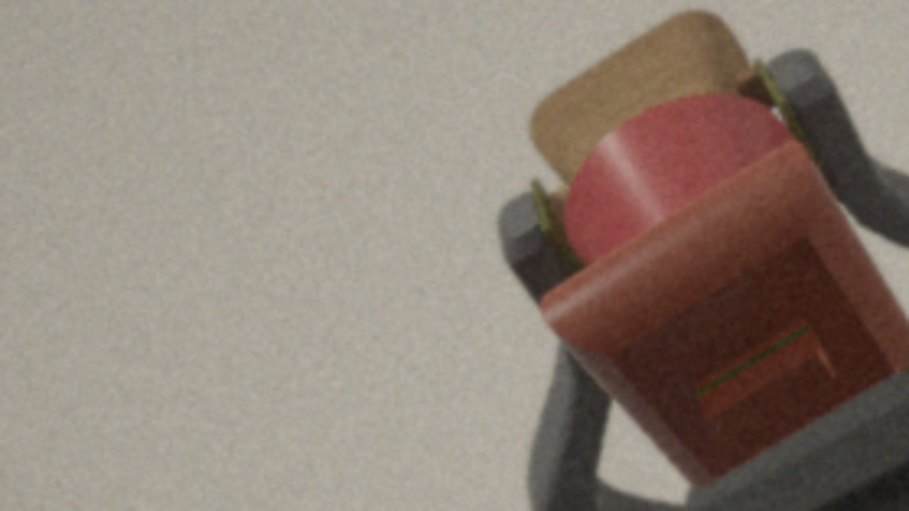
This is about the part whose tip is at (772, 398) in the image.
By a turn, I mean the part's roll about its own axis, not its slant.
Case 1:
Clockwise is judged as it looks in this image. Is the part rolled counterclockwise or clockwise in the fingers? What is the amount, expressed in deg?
4.5 degrees counterclockwise
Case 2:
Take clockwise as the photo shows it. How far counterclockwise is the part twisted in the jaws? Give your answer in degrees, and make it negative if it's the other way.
4.5
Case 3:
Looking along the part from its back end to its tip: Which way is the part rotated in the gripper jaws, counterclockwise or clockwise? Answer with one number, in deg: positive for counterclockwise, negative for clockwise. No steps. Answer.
-4.5
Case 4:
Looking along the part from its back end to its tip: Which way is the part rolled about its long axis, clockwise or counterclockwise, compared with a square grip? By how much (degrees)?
4.5 degrees clockwise
